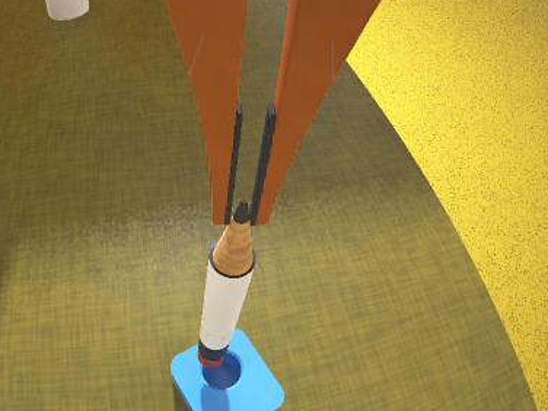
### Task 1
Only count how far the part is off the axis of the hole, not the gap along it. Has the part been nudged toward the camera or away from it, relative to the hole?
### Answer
Away from it
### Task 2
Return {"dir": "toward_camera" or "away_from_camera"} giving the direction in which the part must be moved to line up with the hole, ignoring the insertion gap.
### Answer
{"dir": "toward_camera"}
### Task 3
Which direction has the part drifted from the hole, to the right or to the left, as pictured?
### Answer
It has drifted to the left.
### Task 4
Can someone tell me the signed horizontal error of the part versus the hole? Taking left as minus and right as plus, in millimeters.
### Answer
-7.2 mm
